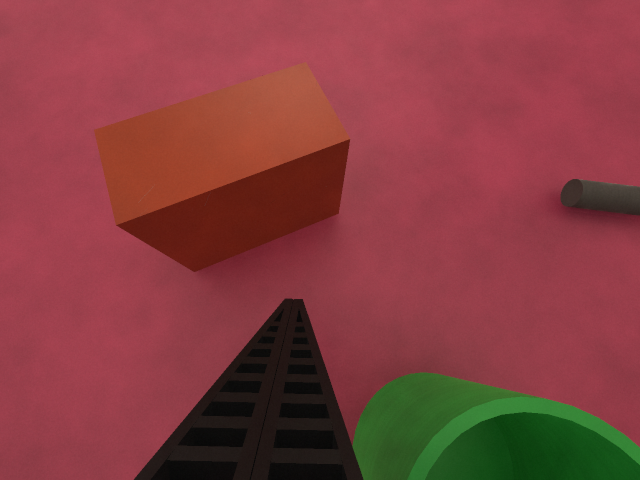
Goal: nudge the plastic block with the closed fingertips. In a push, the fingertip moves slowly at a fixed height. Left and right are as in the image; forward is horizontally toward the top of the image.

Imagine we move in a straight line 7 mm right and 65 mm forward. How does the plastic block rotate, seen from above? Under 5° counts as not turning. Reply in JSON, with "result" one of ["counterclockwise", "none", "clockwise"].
{"result": "counterclockwise"}

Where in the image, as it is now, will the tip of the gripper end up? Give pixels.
[313, 167]

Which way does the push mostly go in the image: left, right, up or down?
up

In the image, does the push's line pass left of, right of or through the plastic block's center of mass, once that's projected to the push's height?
Right of it

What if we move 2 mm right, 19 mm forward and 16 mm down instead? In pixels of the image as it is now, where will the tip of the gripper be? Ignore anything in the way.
[302, 272]

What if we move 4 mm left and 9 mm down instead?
[285, 310]

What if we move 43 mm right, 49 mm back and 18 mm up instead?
[434, 475]

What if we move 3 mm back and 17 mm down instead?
[296, 319]

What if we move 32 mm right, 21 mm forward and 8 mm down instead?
[369, 261]
